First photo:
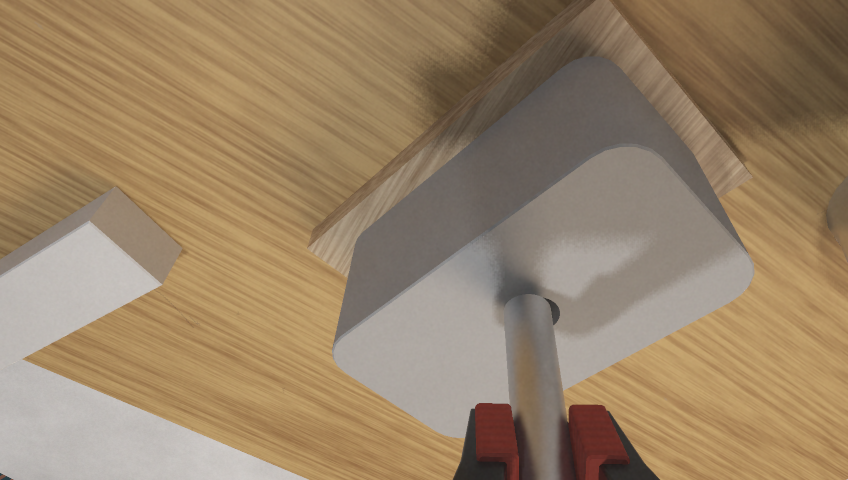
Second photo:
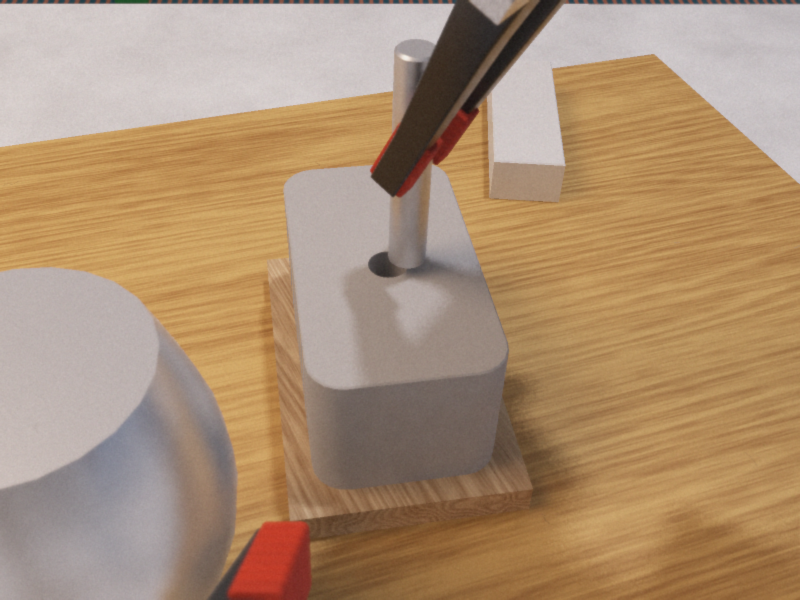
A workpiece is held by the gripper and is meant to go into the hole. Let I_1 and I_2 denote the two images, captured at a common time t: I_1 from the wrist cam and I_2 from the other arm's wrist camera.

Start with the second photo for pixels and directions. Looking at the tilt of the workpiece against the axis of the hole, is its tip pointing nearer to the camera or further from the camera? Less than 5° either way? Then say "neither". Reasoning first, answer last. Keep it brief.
If it were straight, the workpiece would be seen about 50° from end-on
It's seen about 50° from end-on
Its tail end leans 50 - 50 = 0°
=> neither
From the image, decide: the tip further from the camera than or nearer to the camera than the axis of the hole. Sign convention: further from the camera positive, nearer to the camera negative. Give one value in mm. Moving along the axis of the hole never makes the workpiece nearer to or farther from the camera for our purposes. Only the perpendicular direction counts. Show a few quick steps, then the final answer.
The second photo: tip at [406, 257], hole at [388, 264]
The first photo: tip at [526, 309], hole at [535, 314]
Let g be the gap along the axis, d the offset away from the second photo's camera, and s the offset to the right in the second photo
s ≈ 6.1 mm
In the second photo it looks 2.3 mm out along the axis: 0.76 g + 0.65 d - 0.01 s = 2.3
In the first photo it looks -2.0 mm across the axis (right is positive): -0.92 d - 0.4 s = -2.0
Solving: g = 3.5 mm, d = -0.5 mm
=> -0.5
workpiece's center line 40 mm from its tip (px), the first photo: [541, 441]
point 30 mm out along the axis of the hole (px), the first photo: [546, 405]
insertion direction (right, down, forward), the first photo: [0.05, -0.62, 0.79]
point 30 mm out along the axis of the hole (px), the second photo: [389, 189]
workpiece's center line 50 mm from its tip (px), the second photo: [413, 124]
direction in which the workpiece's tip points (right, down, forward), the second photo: [-0.04, 0.73, 0.69]
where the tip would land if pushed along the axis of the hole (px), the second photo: [406, 265]
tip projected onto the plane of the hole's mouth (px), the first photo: [525, 300]
